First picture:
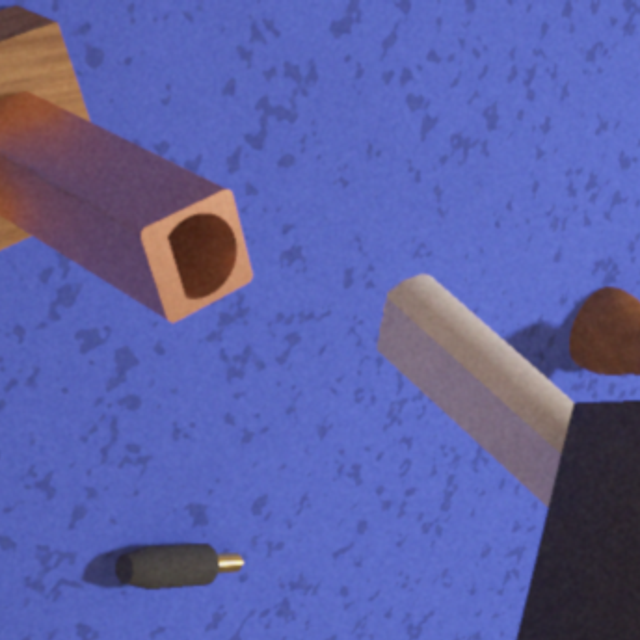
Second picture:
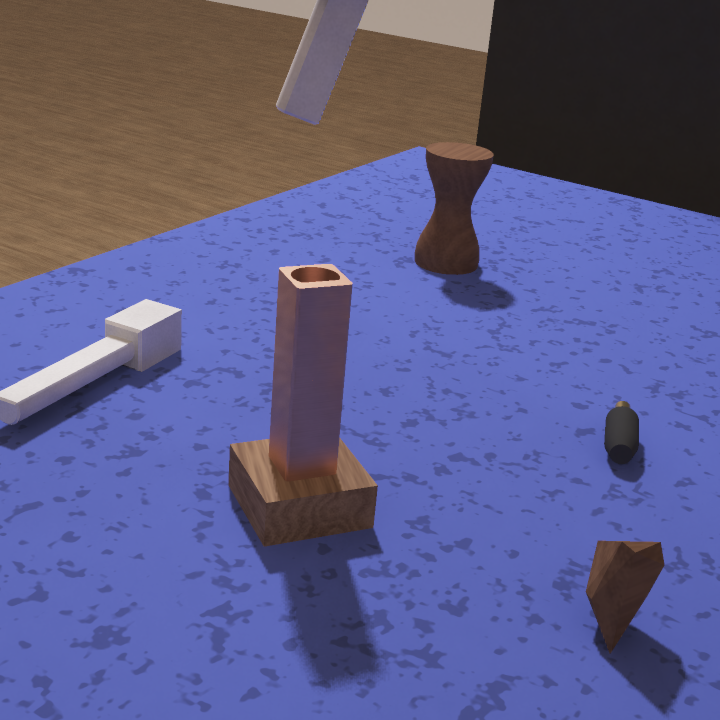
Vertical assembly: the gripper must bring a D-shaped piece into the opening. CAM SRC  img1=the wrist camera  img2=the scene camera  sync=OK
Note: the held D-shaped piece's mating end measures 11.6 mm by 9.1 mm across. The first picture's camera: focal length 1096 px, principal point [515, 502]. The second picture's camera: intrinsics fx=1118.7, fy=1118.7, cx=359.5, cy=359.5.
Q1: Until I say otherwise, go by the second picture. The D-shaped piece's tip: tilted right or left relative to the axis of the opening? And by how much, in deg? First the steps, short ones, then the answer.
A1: Tip at [296, 116]
20 mm back along its center line: [326, 40]
If it were straight, that would be at [301, 34]
The difference has a component of 26.1 px right
At about 4.11 px/mm, that's 26.1 / 4.11 = 6.4 mm
Its tail end leans asin(6.4 / 20) = 19° that way, so its tip points left
=> 19 deg left

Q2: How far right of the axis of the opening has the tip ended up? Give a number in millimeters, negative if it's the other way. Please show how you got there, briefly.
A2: Tip at [296, 116], opening at [315, 275]
Gap along the axis ≈ 42.4 mm
Pushed straight in, it lands at [287, 275]
Its miss has a component of 28.4 px left
Scale that way ≈ 3.76 px/mm
Offset = 28.4 / 3.76 = 7.6 mm
=> -7.6

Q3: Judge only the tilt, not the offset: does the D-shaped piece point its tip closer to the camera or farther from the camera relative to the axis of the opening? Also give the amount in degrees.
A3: 8 deg closer

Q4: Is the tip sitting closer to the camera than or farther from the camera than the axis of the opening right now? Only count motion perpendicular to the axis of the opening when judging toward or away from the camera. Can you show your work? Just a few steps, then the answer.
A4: The second picture: tip at [296, 116], opening at [315, 275]
The first picture: tip at [397, 309], opening at [199, 256]
Let g be the gap along the axis, d the offset away from the second picture's camera, and s the offset to the right in the second picture
s ≈ -7.6 mm
In the second picture it looks 39.2 mm out along the axis: 0.93 g + 0.36 d = 39.2
In the first picture it looks -6.2 mm across the axis (down is positive): -0.47 d + 0.88 s = -6.2
Solving: g = 42.6 mm, d = -1.0 mm
=> Closer
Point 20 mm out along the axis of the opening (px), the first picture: [284, 303]
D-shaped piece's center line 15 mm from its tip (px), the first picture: [481, 385]
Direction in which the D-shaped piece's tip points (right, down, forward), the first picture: [-0.71, -0.66, 0.25]
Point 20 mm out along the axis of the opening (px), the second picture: [320, 203]
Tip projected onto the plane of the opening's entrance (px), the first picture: [197, 206]

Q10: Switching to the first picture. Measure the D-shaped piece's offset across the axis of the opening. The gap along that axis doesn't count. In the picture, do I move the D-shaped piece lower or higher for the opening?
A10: Move it lower in the picture.

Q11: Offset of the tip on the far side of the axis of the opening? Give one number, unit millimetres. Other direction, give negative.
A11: -4.3

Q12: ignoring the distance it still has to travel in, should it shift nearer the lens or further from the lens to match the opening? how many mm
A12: further from the lens, 4.3 mm
